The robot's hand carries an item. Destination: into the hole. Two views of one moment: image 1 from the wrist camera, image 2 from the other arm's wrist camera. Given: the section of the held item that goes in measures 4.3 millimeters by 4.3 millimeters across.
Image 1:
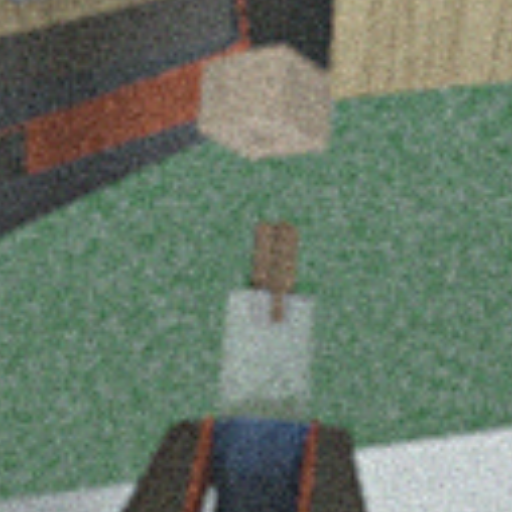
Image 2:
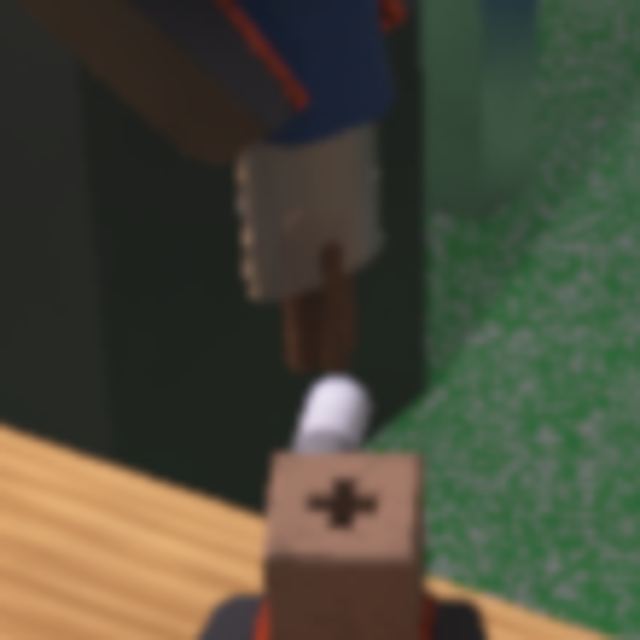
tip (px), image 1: (277, 225)
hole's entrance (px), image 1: (263, 141)
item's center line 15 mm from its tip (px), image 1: (266, 372)
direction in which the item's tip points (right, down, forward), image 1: [0.02, -0.94, 0.33]
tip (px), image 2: (322, 356)
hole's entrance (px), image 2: (344, 503)
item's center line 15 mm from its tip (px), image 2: (309, 166)
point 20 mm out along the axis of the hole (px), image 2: (328, 264)
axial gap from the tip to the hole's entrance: 10 mm
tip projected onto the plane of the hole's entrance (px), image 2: (330, 467)
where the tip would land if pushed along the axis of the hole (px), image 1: (283, 134)

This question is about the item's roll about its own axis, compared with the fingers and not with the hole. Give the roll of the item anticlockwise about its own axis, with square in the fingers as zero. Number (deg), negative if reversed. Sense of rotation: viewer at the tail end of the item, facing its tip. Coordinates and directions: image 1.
-24

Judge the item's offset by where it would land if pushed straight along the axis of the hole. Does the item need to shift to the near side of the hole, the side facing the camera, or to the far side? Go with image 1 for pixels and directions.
far

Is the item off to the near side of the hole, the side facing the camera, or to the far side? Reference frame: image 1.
near

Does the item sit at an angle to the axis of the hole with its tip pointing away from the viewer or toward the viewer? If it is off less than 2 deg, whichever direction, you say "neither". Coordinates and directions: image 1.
neither

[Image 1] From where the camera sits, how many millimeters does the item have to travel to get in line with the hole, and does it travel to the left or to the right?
2 mm, to the left

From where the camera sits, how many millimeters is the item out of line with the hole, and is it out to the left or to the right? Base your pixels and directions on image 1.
2 mm, to the right
